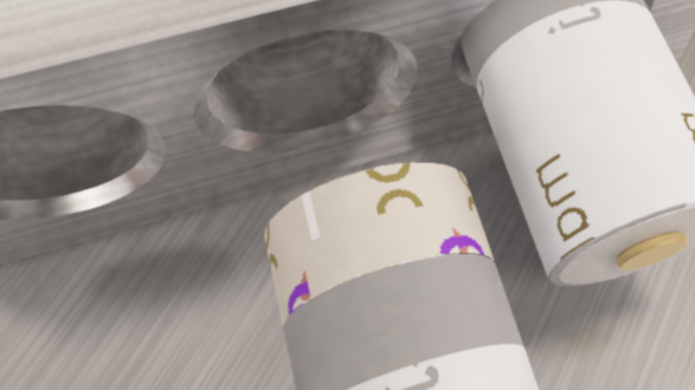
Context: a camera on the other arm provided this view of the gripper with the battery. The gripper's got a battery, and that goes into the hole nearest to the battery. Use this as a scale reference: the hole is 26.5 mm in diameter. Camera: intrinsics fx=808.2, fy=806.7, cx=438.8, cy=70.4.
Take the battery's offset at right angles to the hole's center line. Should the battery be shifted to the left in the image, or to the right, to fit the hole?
It should be shifted to the left.
